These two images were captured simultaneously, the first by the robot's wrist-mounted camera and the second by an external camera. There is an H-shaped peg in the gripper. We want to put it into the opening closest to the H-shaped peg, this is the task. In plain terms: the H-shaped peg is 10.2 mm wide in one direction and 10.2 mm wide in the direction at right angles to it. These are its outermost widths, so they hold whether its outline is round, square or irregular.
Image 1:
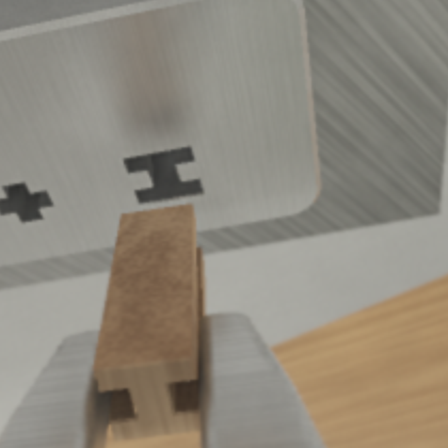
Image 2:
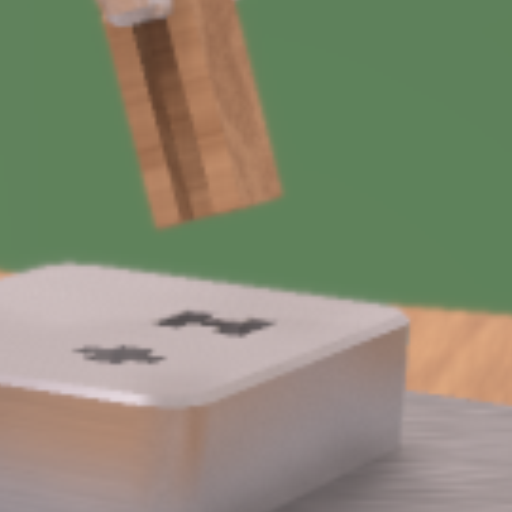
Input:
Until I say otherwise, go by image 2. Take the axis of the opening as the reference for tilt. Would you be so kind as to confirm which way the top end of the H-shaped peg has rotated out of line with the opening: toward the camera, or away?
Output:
Away

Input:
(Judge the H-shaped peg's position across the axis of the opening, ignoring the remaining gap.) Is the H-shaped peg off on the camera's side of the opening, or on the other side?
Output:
the camera's side

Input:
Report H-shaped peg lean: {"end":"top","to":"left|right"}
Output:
{"end":"top","to":"left"}

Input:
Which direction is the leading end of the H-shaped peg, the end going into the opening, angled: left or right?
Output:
right
